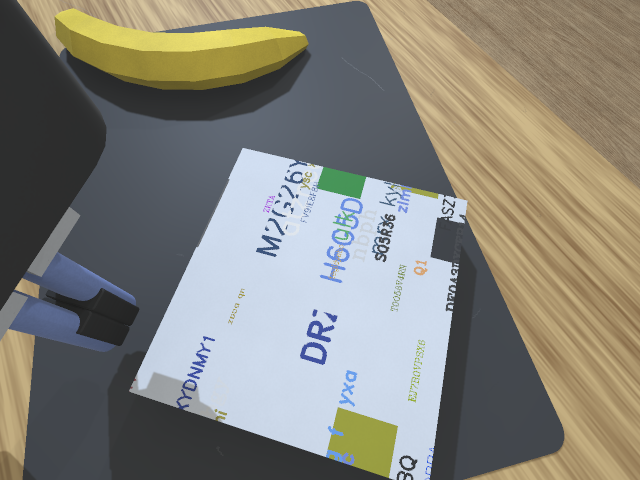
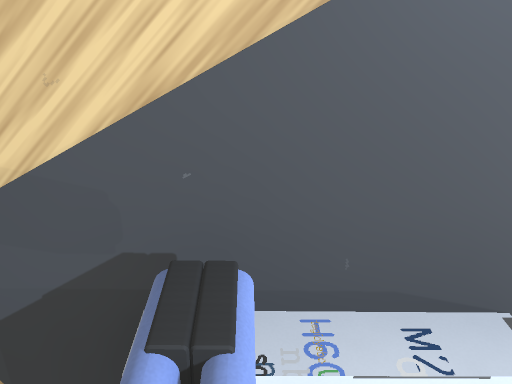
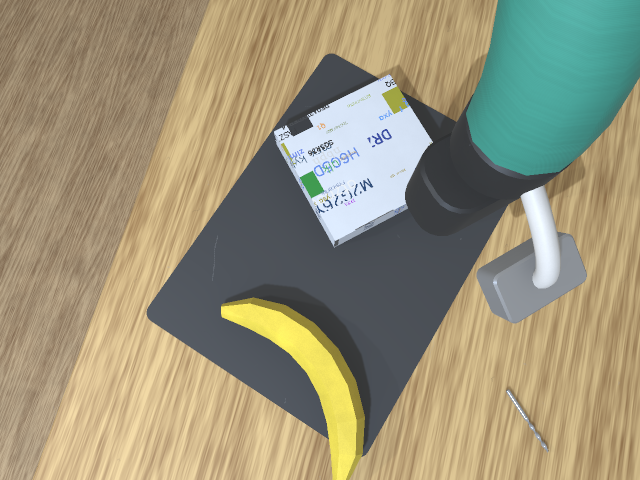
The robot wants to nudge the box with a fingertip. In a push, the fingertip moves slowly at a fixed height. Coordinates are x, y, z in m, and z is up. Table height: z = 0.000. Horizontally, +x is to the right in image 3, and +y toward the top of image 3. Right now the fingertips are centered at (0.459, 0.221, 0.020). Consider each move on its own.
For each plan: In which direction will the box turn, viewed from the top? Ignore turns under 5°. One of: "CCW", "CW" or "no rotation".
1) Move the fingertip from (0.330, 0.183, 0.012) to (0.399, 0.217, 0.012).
CCW
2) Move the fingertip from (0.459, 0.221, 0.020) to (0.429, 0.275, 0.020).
CCW
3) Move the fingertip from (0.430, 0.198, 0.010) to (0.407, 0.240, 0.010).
no rotation
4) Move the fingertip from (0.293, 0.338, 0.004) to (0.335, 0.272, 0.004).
CCW
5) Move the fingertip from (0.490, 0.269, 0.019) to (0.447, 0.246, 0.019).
CW
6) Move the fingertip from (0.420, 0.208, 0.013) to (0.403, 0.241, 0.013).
no rotation
